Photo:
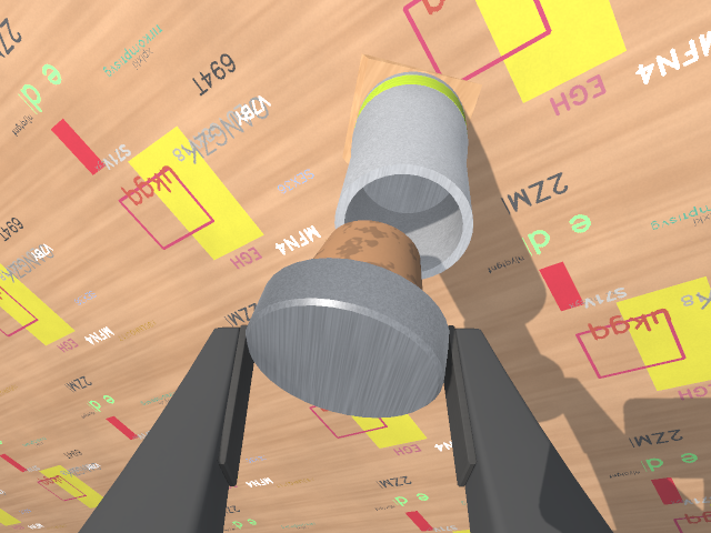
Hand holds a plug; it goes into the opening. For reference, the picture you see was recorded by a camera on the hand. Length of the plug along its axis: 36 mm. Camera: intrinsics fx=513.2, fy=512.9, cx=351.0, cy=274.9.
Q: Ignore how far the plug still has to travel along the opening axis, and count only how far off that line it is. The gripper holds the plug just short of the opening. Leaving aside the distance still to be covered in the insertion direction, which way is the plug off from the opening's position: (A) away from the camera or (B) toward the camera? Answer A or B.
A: A
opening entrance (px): [402, 227]
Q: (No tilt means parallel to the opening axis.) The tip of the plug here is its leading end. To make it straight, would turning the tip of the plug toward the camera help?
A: No
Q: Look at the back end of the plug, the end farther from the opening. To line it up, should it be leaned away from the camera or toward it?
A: Toward it
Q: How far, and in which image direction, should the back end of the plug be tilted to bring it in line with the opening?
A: 5.9° to the right
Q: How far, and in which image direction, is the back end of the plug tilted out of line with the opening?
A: 5.9° to the left
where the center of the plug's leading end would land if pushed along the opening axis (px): [375, 236]
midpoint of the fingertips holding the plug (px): [347, 340]
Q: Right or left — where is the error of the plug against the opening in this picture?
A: Left
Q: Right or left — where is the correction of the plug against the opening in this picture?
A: Right
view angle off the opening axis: 32.9°
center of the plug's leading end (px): [372, 256]
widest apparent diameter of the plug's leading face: 95 px
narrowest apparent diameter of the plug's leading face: 65 px
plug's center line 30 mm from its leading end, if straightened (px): [361, 335]
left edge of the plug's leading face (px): [326, 247]
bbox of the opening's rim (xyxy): [344, 174, 462, 273]
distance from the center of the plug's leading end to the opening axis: 0.008 m
